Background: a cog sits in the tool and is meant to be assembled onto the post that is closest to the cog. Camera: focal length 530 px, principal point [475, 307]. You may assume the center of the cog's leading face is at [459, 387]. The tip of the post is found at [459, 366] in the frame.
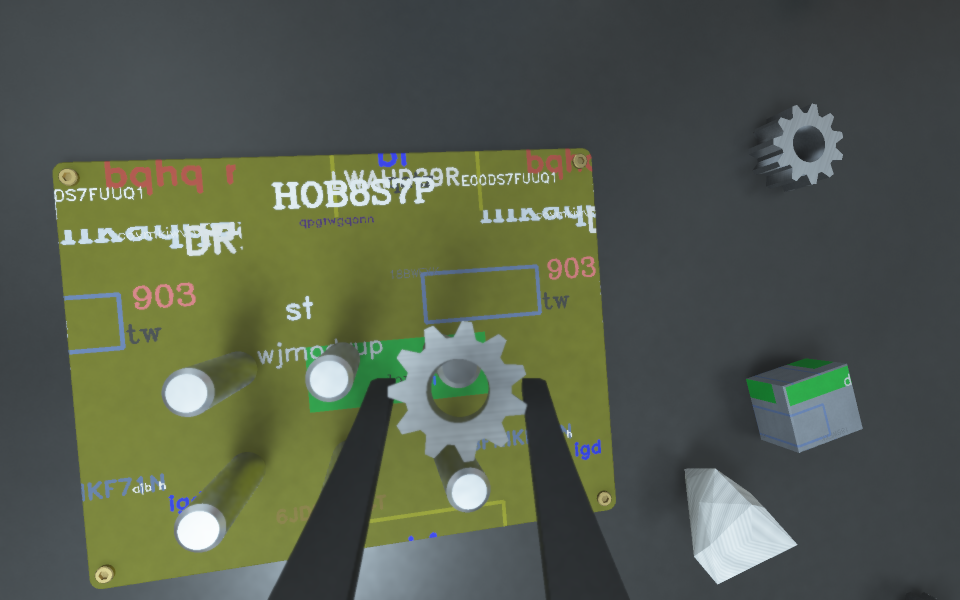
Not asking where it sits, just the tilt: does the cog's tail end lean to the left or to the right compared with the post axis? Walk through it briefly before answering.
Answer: Leading end at [459, 387]
10 mm back along its center line: [458, 389]
If it were straight, that would be at [465, 394]
The difference has a component of 7.1 px to the left
At about 4.02 px/mm, that's 7.1 / 4.02 = 1.8 mm
Its tail end leans asin(1.8 / 10) = 10° that way, so its leading end points to the right
=> Left

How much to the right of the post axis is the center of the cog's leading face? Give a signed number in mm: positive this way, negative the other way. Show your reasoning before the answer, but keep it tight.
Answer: Leading end at [459, 387], post at [459, 366]
Gap along the axis ≈ 9.0 mm
Pushed straight on, it lands at [455, 382]
Its miss has a component of 4.8 px to the left
Scale that way ≈ 3.52 px/mm
Offset = 4.8 / 3.52 = 1.4 mm
=> -1.4

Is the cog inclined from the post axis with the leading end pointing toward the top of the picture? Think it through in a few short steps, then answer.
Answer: Leading end at [459, 387]
10 mm back along its center line: [458, 389]
If it were straight, that would be at [465, 394]
The difference has a component of 4.4 px toward the top of the picture
At about 4.06 px/mm, that's 4.4 / 4.06 = 1.1 mm
Its tail end leans asin(1.1 / 10) = 6° that way, so its leading end points toward the bottom of the picture
=> No

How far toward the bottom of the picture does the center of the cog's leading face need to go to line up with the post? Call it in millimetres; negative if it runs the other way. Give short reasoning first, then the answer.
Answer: Leading end at [459, 387], post at [459, 366]
Gap along the axis ≈ 9.0 mm
Pushed straight on, it lands at [455, 382]
Its miss has a component of 16.6 px toward the bottom of the picture
Scale that way ≈ 3.55 px/mm
Offset = 16.6 / 3.55 = 4.7 mm
=> -4.7

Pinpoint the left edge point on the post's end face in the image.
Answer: [442, 366]

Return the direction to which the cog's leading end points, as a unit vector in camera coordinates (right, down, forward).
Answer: [0.00, 0.10, 0.99]

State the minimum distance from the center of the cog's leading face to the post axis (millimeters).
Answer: 4.9 mm
